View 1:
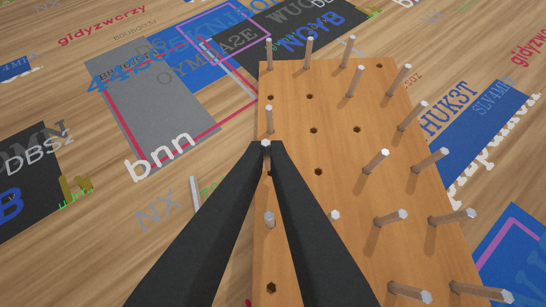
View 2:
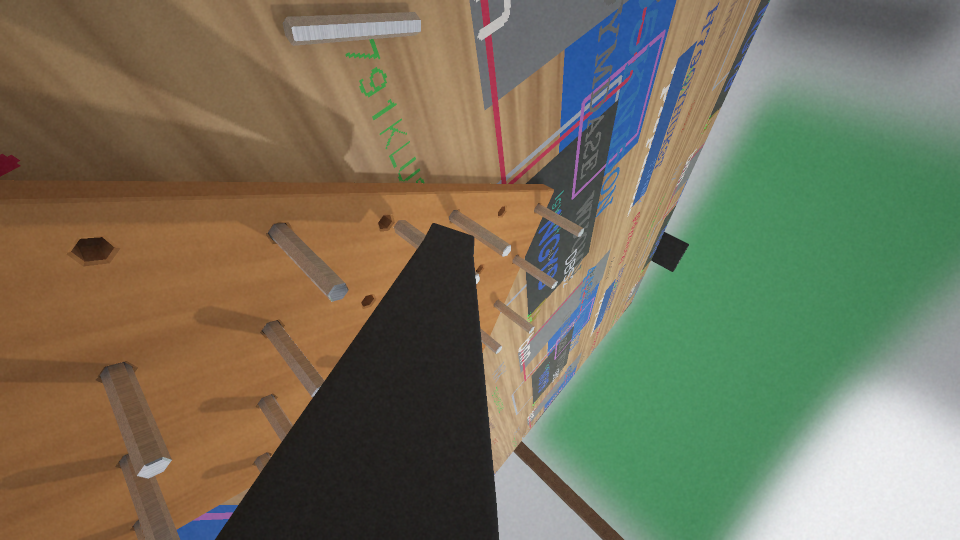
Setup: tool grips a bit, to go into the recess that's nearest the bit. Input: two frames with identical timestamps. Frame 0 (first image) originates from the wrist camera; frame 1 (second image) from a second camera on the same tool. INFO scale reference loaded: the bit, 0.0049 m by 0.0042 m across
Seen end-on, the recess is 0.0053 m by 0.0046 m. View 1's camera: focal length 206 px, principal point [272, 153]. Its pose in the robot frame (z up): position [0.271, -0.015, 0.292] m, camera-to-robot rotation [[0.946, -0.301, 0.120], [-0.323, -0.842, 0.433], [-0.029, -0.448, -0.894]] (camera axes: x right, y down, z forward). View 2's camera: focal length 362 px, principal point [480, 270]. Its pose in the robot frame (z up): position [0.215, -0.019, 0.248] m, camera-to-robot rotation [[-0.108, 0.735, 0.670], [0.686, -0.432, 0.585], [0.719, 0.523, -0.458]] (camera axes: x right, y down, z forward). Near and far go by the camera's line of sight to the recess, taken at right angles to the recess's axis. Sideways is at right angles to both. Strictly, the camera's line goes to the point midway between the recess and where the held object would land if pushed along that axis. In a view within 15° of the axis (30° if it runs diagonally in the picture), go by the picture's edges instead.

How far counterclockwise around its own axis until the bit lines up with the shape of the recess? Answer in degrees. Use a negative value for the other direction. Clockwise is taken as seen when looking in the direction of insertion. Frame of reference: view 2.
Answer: 0
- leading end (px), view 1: [268, 167]
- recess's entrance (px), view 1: [270, 172]
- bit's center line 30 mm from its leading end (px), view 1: [265, 144]
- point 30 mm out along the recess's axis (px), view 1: [268, 151]
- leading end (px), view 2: [399, 225]
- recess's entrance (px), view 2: [386, 222]
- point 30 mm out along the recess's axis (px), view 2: [452, 274]
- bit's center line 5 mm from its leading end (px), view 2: [409, 233]
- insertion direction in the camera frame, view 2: [-0.72, -0.52, 0.46]
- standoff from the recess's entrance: 4.1 mm
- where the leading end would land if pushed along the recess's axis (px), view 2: [391, 219]
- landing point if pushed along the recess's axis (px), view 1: [269, 170]
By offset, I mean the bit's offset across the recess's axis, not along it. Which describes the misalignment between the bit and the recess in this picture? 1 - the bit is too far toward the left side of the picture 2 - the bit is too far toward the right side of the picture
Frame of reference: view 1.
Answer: 1
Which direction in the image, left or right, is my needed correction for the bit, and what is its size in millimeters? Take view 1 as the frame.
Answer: Right, 0.8 mm
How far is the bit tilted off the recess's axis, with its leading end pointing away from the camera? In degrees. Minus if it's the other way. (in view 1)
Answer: 0
